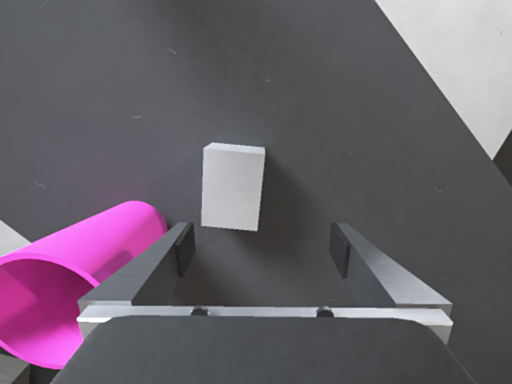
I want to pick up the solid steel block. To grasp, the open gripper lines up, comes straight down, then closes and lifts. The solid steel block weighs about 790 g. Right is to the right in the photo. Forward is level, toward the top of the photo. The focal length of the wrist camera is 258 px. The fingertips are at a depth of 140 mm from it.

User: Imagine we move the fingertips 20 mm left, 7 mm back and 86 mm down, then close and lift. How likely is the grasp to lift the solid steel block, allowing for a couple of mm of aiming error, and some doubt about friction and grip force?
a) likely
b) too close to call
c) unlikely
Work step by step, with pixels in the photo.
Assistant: Open fingertips: [197, 197] and [281, 197]
Their height above the table: 13 mm
Way in: clear.
The fingers overlap it by 22 mm from their tips.
Width at the pads: 45 mm
Once gripped, the pads press on it head-on.
Weight: about 790 g
Center of mass: [234, 185], 12 mm horizontally from the middle of where it's gripped
The pads can hold that.
Answer: a

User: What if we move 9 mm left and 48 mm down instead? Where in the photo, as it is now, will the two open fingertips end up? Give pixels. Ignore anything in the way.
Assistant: [198, 205] and [299, 205]

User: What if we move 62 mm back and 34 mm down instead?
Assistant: [212, 290] and [310, 291]

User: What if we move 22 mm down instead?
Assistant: [203, 220] and [320, 220]
